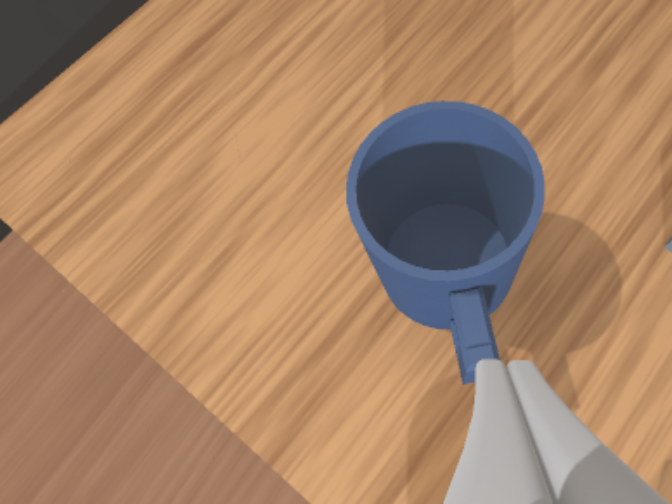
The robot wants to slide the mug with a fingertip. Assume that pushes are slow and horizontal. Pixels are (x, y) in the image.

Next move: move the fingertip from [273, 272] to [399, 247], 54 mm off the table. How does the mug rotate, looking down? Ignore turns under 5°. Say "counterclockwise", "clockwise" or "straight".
straight
